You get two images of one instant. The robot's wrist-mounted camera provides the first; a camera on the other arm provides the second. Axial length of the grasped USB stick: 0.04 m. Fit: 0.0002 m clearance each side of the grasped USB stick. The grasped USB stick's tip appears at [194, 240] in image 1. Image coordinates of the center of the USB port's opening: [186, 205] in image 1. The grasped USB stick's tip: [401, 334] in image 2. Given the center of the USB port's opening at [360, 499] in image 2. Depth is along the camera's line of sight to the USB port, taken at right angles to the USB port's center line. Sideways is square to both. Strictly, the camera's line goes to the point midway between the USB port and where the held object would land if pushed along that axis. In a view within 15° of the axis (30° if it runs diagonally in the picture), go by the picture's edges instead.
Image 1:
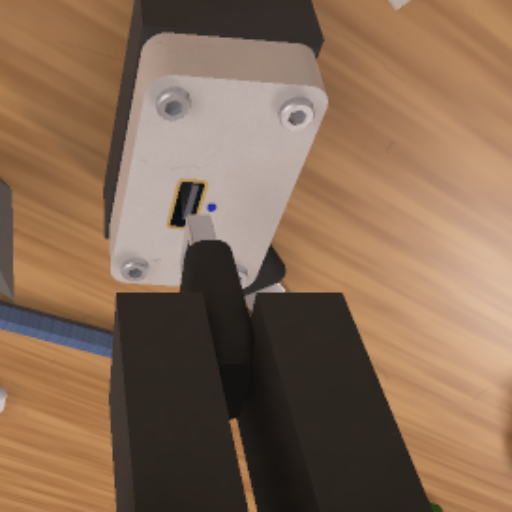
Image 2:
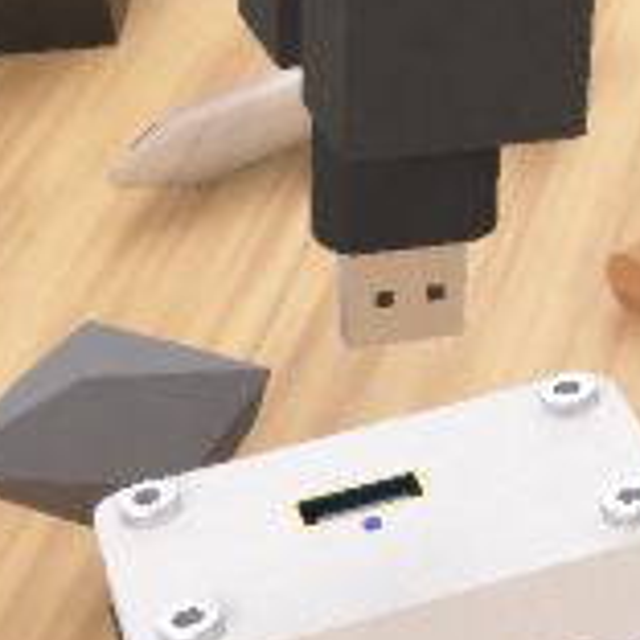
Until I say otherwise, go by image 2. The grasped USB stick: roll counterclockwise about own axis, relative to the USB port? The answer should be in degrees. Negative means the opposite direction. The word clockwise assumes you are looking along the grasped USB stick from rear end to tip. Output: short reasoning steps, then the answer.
Across its tip, its midline runs from [343, 342] to [458, 326]
Matched to the USB port, that would run from [341, 340] to [459, 328]
So it's rolled about 4° counterclockwise
So: 4
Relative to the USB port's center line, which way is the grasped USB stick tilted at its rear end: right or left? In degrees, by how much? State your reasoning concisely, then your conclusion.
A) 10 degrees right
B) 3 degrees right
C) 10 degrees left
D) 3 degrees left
Tip at [401, 334]
10 mm back along its center line: [404, 249]
If it were straight, that would be at [386, 251]
The difference has a component of 17.3 px right
At about 10.22 px/mm, that's 17.3 / 10.22 = 1.7 mm
Its rear end leans asin(1.7 / 10) = 10° that way, so its tip points left
So: A
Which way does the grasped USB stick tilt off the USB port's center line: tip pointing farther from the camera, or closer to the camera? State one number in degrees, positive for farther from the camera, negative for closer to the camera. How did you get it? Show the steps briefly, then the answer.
If it were straight, the grasped USB stick would be seen about 59° from end-on
It's seen about 61° from end-on
Its rear end leans 61 - 59 = 2° farther from the camera, so its tip points closer to the camera
So: -2
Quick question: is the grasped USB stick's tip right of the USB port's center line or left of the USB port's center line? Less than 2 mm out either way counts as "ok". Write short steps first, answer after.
Tip at [401, 334], USB port at [360, 499]
Gap along the axis ≈ 17.7 mm
Pushed straight in, it lands at [425, 473]
Its miss has a component of 68.3 px right
Scale that way ≈ 9.88 px/mm
Offset = 68.3 / 9.88 = 6.9 mm
So: Right
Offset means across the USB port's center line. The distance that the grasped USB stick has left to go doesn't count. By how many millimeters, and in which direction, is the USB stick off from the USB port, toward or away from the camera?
2.4 mm away from the camera
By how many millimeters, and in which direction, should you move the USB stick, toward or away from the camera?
2.4 mm toward the camera
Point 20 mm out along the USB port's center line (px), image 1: [195, 275]
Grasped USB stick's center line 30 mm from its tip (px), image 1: [218, 349]
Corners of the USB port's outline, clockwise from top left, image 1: [181, 181], [205, 183], [192, 227], [169, 225]
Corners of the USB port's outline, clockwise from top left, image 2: [295, 502], [414, 471], [425, 495], [305, 527]
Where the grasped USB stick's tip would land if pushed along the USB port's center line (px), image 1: [187, 178]
